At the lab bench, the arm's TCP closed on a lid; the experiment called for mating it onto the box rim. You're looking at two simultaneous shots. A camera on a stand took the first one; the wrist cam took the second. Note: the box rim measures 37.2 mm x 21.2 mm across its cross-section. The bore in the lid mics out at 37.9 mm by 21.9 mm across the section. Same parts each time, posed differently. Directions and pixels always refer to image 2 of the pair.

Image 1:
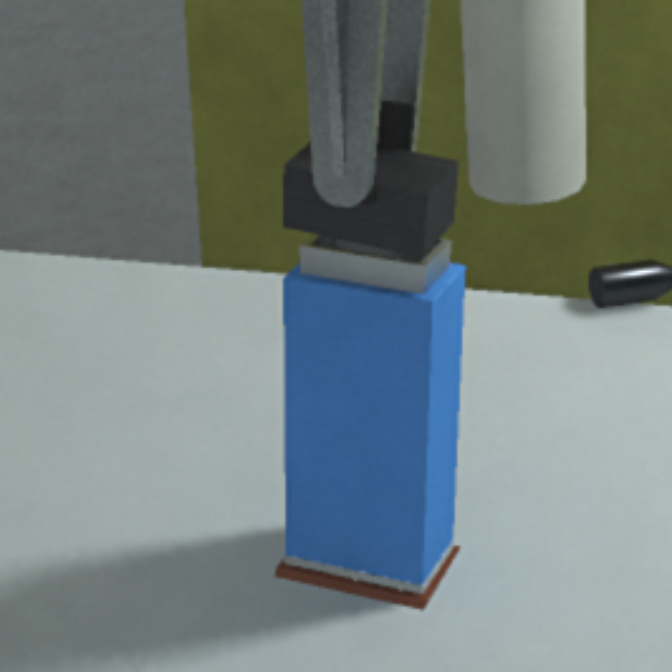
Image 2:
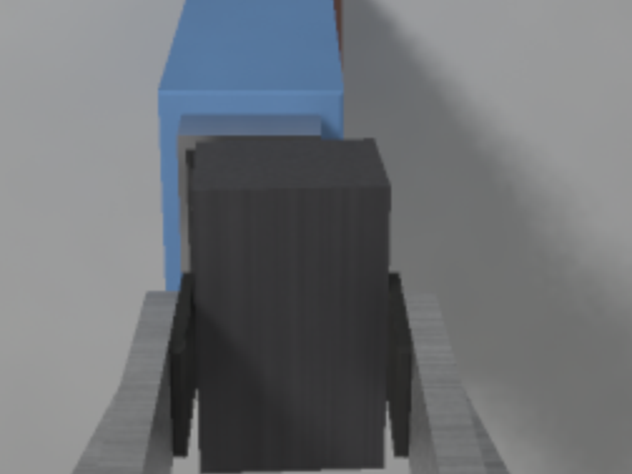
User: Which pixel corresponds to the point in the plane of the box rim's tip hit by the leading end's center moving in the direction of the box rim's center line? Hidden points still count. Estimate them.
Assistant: (285, 249)

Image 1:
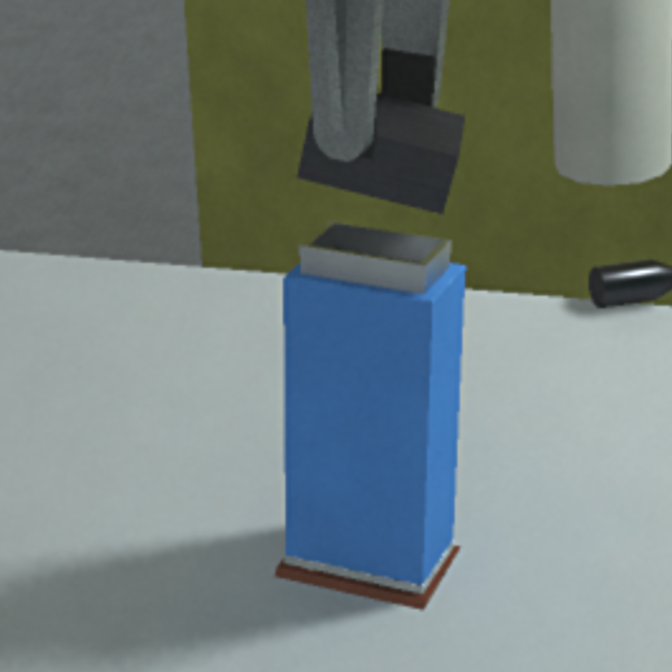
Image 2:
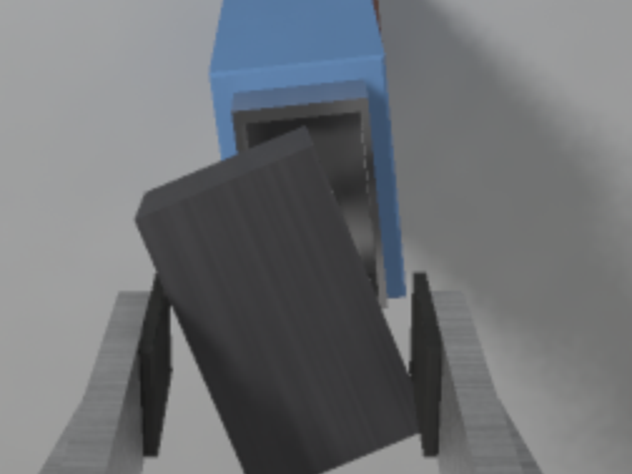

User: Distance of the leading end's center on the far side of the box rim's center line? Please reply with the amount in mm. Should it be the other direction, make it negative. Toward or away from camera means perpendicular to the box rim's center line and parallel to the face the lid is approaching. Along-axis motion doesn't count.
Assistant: 3.2

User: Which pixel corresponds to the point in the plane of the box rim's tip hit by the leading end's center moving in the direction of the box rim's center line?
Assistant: (280, 231)
